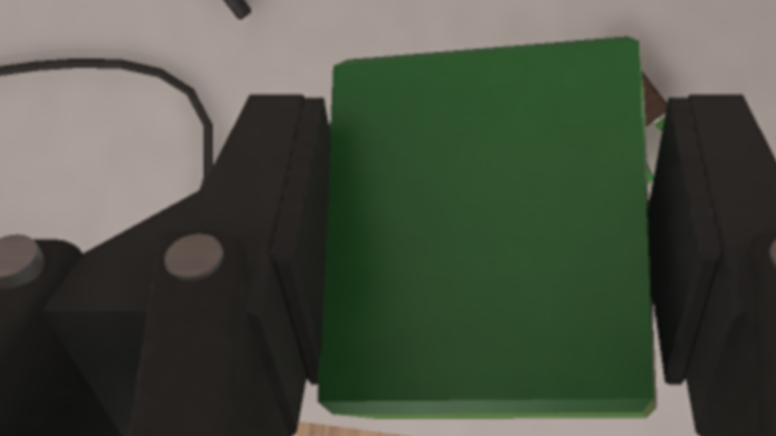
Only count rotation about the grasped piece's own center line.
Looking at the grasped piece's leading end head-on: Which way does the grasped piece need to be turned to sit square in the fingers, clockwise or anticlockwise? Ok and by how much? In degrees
Anticlockwise, 11 degrees
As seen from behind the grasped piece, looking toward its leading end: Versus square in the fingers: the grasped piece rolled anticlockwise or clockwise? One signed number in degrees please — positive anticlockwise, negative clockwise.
11
